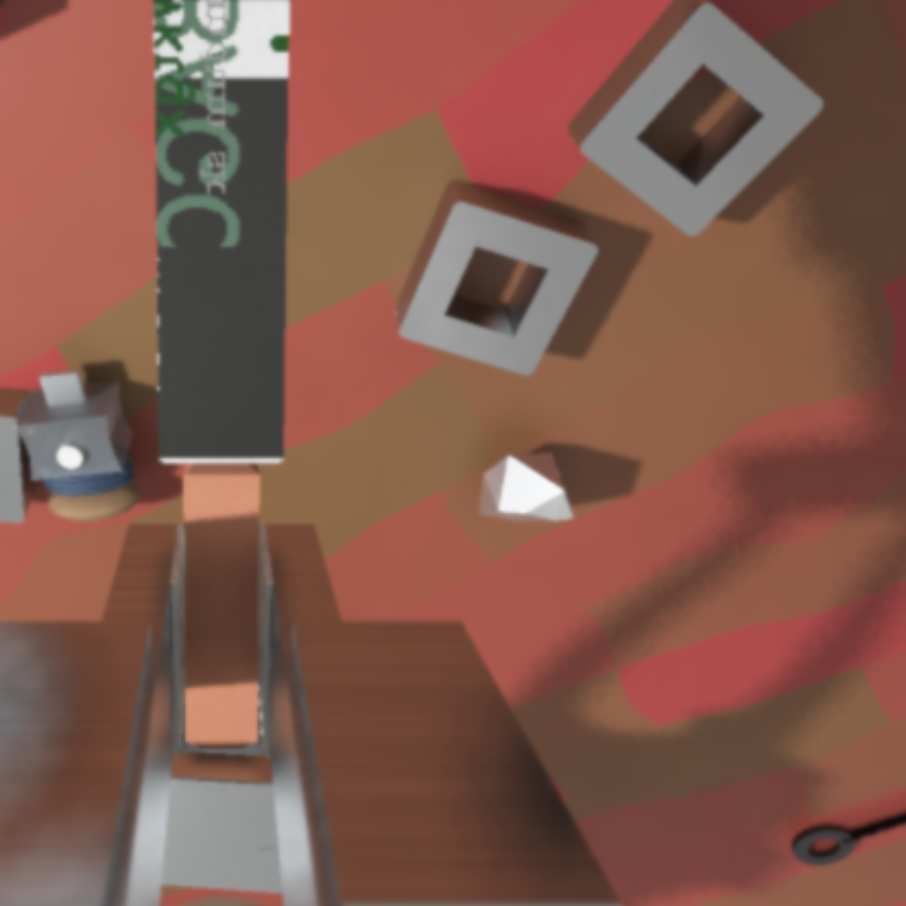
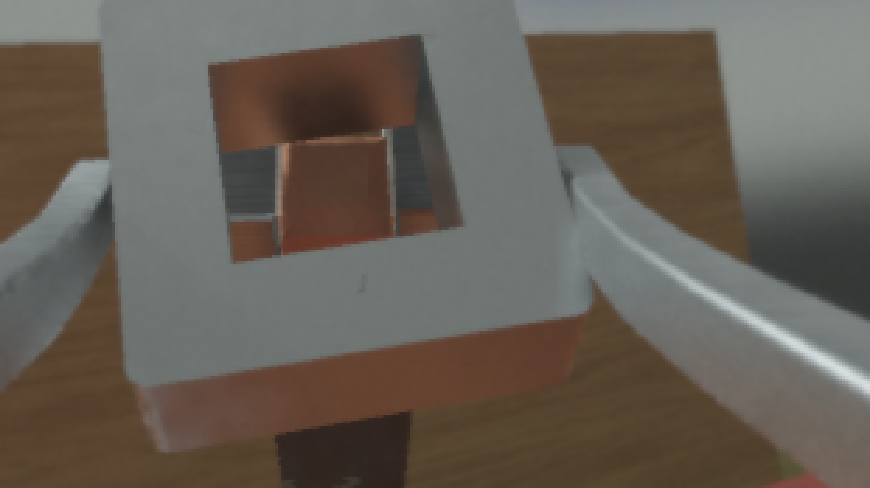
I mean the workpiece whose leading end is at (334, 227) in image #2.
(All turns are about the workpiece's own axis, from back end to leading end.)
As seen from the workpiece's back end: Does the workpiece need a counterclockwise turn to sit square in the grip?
no
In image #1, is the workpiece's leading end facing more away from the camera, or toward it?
toward
